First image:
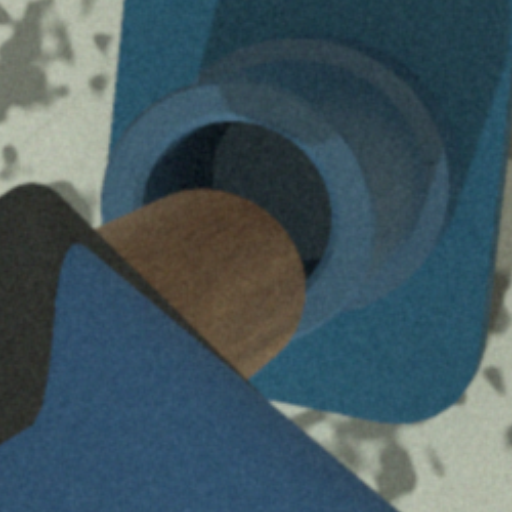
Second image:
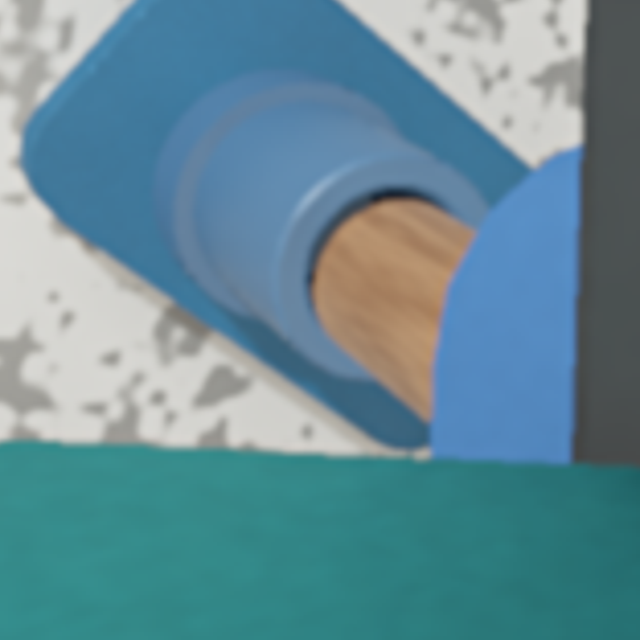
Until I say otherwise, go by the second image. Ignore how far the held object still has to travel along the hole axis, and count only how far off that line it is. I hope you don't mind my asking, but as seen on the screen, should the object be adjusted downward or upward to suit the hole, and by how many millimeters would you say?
Downward, 2 mm
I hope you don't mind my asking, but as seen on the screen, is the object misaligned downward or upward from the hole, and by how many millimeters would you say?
Upward, 2 mm
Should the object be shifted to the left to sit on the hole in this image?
No
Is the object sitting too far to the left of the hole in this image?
Yes
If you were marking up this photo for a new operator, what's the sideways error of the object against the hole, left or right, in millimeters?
Left, 3 mm
